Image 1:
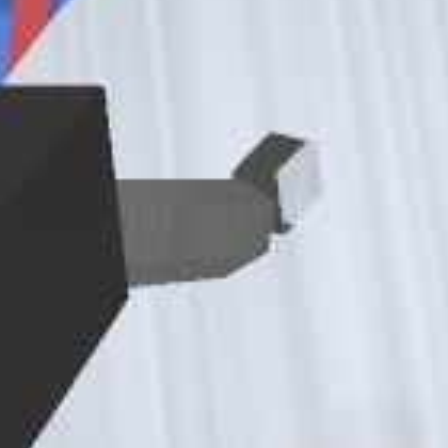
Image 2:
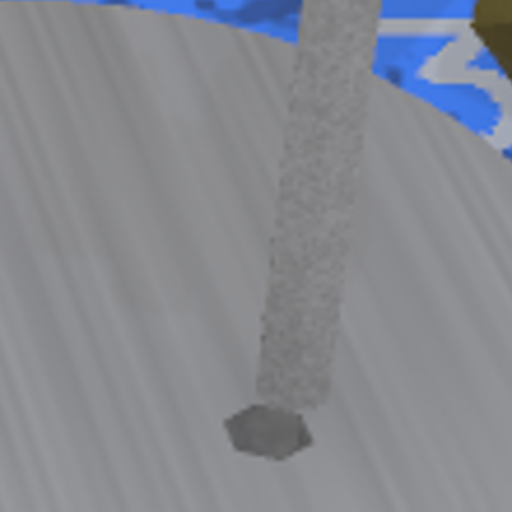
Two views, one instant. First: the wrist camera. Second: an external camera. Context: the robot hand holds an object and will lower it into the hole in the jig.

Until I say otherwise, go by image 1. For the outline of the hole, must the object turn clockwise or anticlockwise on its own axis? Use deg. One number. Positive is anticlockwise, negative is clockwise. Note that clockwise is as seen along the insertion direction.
18
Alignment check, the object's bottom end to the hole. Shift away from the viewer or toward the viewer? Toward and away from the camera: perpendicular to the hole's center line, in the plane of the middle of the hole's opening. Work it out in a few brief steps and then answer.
Image 1: leading end at (236, 227), hole at (277, 183)
Image 2: leading end at (291, 390), hole at (268, 432)
Let g be the gap along the axis, d the offset away from image 1's camera, and s the offset downward in image 1
s ≈ 2.4 mm
In image 1 it looks 1.9 mm out along the axis: 0.4 g + 0.92 d - 0.02 s = 1.9
In image 2 it looks 3.0 mm out along the axis: 0.78 g + 0.03 d + 0.63 s = 3.0
Solving: g = 1.9 mm, d = 1.3 mm
=> Toward
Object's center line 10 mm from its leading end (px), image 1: (154, 232)
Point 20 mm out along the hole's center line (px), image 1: (115, 183)
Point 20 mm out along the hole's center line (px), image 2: (295, 191)
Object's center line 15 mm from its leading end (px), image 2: (314, 210)
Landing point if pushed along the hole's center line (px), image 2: (289, 411)
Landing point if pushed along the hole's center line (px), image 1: (249, 226)
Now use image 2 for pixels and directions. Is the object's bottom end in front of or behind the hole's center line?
Behind
